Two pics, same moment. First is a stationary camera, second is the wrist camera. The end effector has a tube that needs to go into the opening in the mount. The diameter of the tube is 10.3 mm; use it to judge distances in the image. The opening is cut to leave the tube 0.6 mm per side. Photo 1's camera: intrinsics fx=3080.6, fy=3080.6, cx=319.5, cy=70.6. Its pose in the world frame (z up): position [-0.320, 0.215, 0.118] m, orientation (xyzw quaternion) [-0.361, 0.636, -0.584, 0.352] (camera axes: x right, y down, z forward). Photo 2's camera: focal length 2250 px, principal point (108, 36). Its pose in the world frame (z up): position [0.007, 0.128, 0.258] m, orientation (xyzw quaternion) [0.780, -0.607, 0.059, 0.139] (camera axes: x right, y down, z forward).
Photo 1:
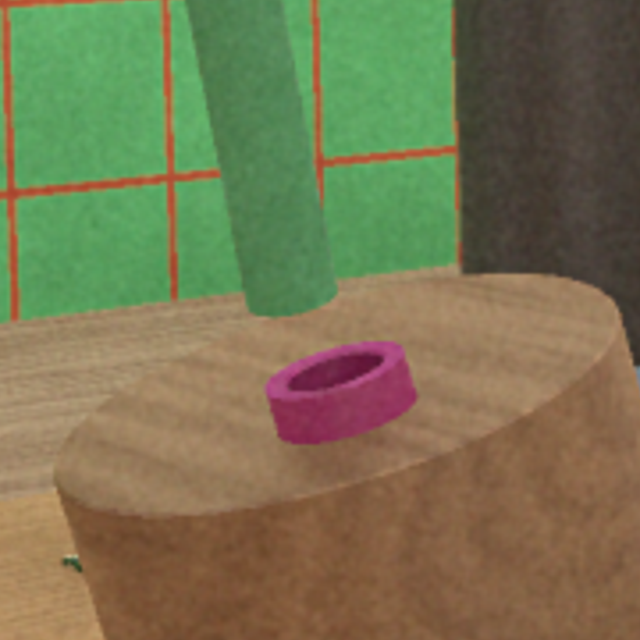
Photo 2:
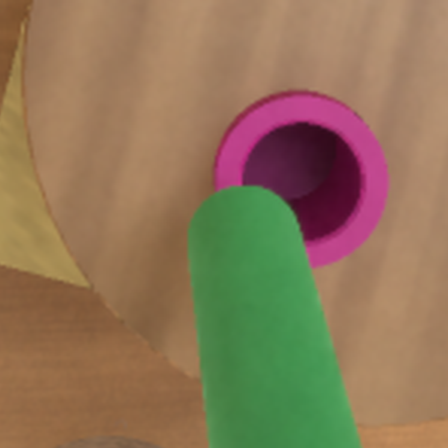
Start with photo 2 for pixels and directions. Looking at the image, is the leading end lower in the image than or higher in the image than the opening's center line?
lower

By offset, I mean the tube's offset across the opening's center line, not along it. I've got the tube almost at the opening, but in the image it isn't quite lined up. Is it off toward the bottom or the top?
bottom
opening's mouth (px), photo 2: (302, 182)
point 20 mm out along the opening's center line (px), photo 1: (285, 205)
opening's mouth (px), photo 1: (334, 369)

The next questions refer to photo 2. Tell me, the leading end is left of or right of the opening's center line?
left

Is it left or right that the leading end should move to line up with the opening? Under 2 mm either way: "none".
right
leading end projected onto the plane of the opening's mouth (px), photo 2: (238, 220)
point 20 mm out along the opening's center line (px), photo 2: (318, 215)
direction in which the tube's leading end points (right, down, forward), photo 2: [0.00, -0.20, 0.98]

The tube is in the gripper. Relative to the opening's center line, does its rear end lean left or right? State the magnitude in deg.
1° right

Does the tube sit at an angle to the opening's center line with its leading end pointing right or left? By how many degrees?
1° left

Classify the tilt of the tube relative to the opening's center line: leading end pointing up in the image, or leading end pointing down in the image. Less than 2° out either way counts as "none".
up

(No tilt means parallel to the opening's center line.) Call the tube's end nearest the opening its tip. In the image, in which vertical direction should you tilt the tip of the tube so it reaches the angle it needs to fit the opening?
Down
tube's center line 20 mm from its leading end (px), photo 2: (257, 310)
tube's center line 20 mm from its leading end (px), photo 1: (259, 129)
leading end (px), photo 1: (292, 298)
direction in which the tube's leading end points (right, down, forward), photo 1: [0.18, 0.94, 0.29]
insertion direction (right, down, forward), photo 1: [0.27, 0.94, 0.21]
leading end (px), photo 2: (243, 240)
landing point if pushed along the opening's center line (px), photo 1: (320, 392)
